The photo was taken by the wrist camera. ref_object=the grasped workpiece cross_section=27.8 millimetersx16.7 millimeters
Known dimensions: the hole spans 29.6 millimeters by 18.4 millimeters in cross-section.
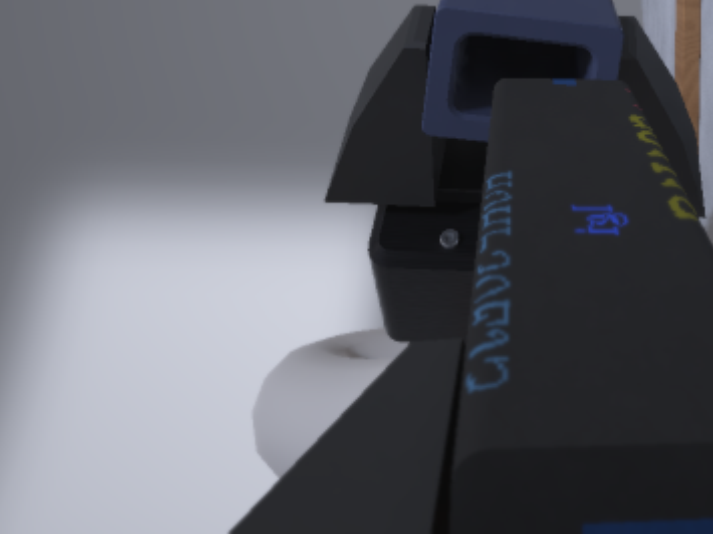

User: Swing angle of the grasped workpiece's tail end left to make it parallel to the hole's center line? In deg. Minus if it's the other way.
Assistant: 1

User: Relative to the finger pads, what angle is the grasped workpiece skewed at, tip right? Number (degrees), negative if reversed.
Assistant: -3

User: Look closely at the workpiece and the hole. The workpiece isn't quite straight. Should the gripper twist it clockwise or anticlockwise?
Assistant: clockwise

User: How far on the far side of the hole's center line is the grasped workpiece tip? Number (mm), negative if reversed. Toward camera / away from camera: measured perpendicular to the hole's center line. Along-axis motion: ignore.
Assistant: 2.8

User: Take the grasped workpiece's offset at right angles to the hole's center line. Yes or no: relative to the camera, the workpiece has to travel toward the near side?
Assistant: Yes

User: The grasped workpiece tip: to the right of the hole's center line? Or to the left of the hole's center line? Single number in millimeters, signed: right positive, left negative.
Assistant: 8.0

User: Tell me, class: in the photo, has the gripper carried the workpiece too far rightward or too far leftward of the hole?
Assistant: It has carried it too far rightward.

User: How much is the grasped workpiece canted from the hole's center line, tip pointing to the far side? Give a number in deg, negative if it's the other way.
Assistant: 7

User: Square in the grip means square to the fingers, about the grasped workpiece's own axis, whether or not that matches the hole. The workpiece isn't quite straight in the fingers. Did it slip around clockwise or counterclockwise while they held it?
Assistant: It slipped around clockwise, 5 degrees.

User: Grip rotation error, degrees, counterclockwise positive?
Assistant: -5°
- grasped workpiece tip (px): x=561, y=119
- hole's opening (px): x=522, y=82
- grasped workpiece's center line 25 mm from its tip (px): x=569, y=164
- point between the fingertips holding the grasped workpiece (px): x=610, y=376
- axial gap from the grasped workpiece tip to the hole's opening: 13.6 mm
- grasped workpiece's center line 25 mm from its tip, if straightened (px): x=566, y=181
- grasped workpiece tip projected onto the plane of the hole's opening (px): x=559, y=93
